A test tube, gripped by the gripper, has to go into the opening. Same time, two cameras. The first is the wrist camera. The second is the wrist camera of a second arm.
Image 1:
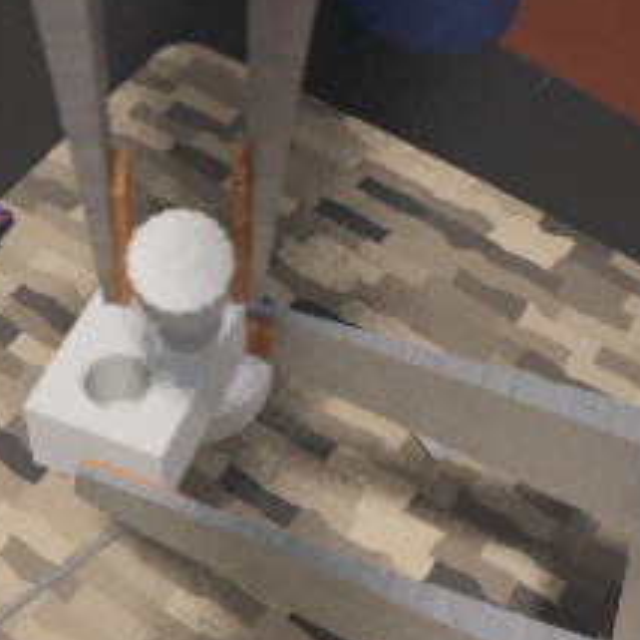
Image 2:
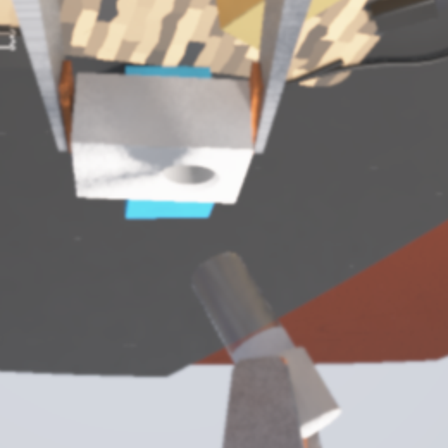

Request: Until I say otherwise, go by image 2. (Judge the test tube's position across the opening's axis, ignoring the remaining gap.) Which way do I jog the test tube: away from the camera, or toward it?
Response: away
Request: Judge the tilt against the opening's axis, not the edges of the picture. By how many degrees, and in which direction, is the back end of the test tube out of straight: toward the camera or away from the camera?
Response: 8°, toward the camera
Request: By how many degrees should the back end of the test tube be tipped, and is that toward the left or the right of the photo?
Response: 27°, toward the left.
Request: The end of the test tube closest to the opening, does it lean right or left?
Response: It leans left.
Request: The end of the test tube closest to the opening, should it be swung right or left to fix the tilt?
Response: It should be swung right.
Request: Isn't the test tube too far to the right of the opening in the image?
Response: Yes
